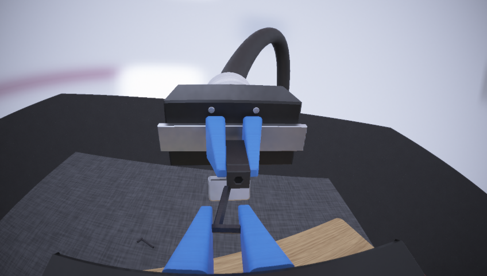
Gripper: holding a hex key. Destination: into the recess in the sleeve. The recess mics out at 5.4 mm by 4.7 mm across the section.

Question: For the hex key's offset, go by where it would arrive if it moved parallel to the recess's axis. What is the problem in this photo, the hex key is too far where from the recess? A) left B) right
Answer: A
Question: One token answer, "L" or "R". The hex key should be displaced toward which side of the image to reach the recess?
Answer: R
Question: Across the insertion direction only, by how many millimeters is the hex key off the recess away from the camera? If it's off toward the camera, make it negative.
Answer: +4.4 mm
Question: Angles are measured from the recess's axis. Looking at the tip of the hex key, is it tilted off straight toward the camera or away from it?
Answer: Away
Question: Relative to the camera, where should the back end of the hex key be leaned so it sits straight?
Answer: Away from the camera
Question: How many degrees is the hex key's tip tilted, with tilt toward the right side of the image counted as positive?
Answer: 11°
